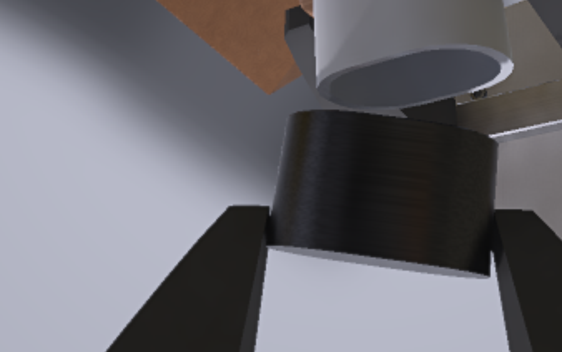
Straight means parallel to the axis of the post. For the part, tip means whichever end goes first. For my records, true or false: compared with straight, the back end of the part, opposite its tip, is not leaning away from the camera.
False

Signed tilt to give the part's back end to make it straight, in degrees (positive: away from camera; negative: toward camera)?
-4°

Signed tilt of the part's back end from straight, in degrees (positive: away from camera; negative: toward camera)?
+4°

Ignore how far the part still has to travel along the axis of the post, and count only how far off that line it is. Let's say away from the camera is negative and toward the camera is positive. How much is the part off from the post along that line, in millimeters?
-6.5 mm

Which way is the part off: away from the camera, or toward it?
away

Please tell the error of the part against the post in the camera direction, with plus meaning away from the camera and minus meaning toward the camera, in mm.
+6.5 mm

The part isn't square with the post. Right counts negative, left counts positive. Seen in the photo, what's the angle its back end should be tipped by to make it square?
-12°

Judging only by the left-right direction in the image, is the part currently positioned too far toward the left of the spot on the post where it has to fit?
Yes

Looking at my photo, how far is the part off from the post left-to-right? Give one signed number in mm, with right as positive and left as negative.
-5.4 mm

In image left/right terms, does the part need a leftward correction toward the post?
No
